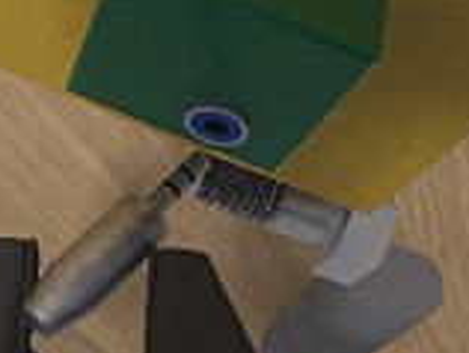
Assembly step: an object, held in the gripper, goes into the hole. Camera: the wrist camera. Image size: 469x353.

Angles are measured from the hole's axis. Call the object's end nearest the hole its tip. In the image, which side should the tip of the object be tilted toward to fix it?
Left
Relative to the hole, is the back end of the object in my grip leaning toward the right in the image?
No
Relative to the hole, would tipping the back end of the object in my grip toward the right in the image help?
Yes
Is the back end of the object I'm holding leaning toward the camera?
Yes.
